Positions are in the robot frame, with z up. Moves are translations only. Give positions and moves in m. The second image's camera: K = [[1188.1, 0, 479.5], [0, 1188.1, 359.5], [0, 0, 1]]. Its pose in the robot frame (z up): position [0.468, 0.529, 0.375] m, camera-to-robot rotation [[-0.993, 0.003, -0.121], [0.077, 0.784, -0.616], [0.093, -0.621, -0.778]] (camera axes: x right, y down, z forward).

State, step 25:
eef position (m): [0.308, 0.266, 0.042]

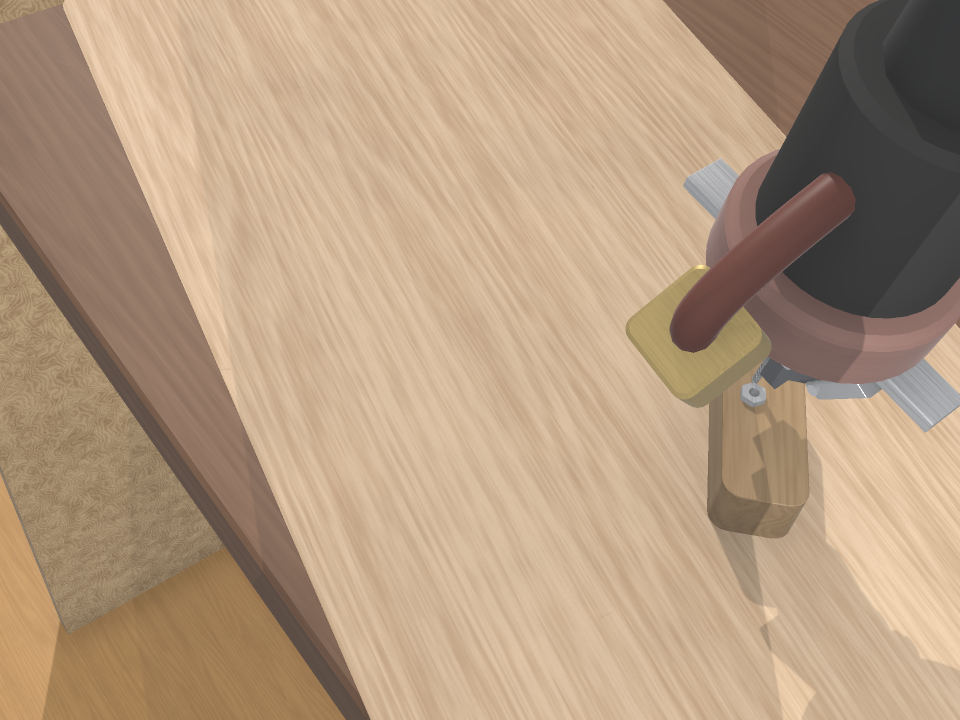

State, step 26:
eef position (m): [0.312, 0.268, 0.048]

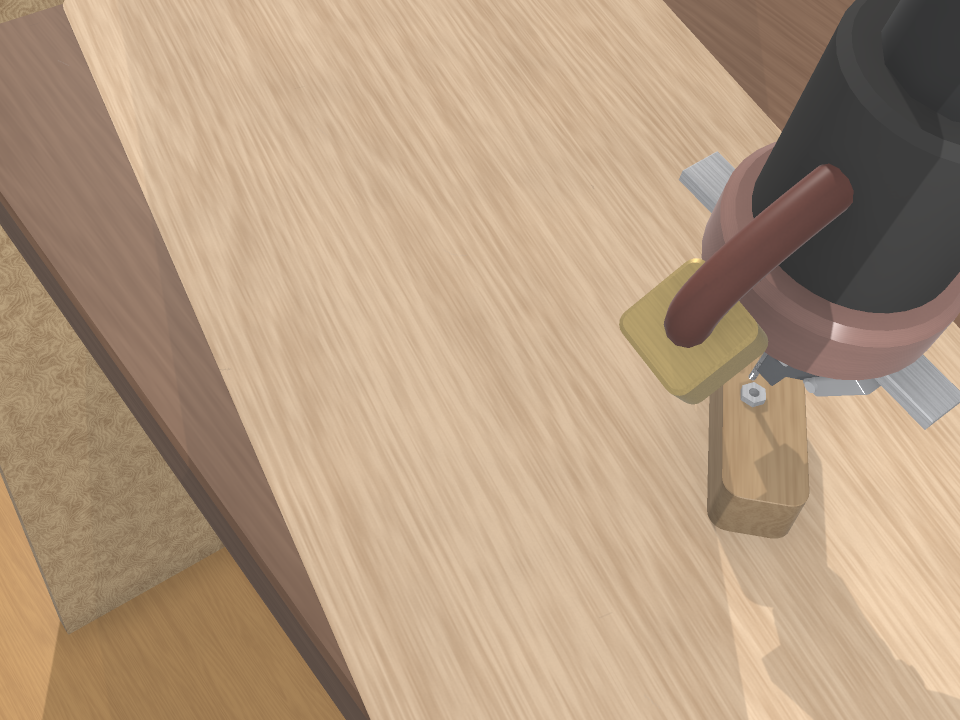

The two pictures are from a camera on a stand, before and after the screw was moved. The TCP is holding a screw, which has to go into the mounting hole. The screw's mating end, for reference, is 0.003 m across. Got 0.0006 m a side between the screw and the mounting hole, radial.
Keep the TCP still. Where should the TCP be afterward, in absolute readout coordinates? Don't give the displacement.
[0.312, 0.268, 0.048]
